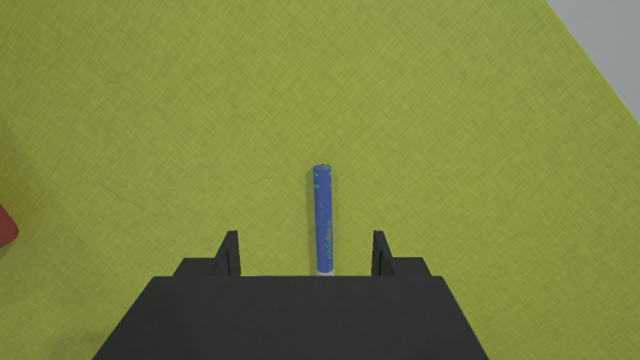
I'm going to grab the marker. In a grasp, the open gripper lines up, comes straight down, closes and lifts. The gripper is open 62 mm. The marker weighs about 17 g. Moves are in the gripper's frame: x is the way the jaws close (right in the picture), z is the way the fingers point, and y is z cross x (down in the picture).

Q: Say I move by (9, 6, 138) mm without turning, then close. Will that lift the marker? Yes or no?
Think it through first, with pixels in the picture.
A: Open fingertips: (285, 171) and (358, 171)
Their height above the table: 8 mm
Way in: clear.
The fingers overlap it by 8 mm from their tips.
Width at the pads: 16 mm
Once gripped, the pads press on it about 5° from head-on.
Weight: about 17 g
Center of mass: (324, 240), 64 mm horizontally from the middle of where it's gripped
The pads can hold that.
Answer: Yes

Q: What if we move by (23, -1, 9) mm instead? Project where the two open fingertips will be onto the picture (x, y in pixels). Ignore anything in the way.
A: (290, 239) and (416, 239)

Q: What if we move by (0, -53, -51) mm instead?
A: (185, 186) and (409, 186)

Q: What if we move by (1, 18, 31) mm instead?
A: (254, 250) and (363, 250)

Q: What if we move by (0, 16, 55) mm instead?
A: (260, 226) and (358, 226)
